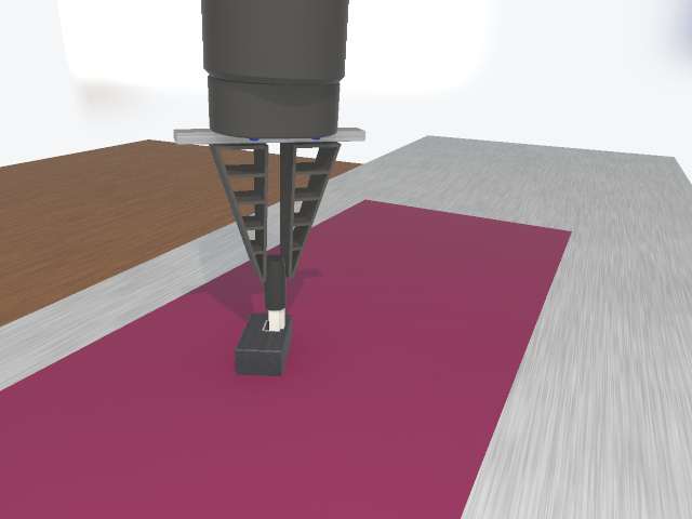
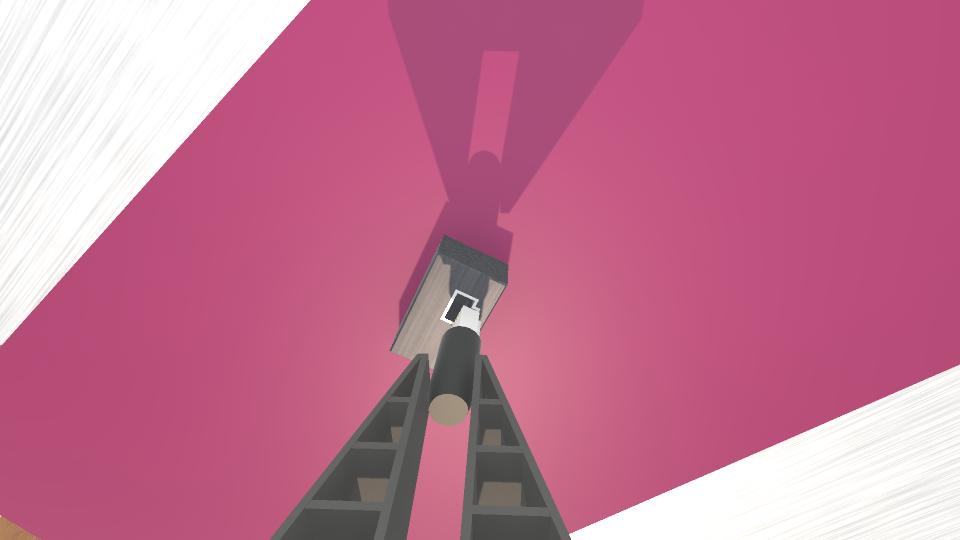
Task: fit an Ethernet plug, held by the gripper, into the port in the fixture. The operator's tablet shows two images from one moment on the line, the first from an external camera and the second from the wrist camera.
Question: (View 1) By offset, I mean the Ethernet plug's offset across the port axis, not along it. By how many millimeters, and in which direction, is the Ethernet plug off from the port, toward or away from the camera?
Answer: 3.4 mm toward the camera
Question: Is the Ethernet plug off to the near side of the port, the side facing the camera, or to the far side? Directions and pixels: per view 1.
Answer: near
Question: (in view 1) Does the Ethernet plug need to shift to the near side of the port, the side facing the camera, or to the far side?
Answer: far
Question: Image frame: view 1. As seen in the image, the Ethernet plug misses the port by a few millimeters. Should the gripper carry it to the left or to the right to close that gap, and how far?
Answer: To the left, 3.1 mm
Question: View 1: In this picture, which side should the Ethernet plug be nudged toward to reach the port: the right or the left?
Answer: It should be nudged toward the left.
